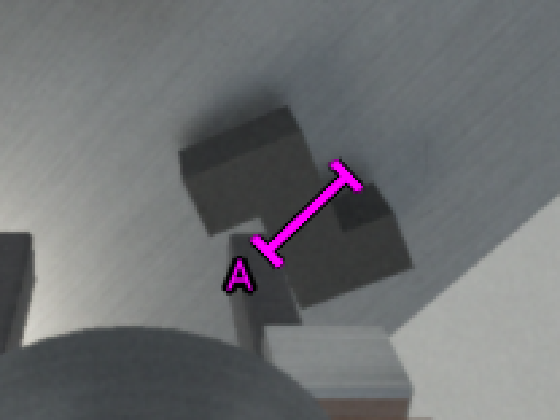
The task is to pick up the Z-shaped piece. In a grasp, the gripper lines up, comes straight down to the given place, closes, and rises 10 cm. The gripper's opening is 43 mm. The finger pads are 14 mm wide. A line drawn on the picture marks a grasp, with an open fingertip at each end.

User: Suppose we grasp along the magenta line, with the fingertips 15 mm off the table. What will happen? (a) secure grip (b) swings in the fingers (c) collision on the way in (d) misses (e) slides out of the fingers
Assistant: a
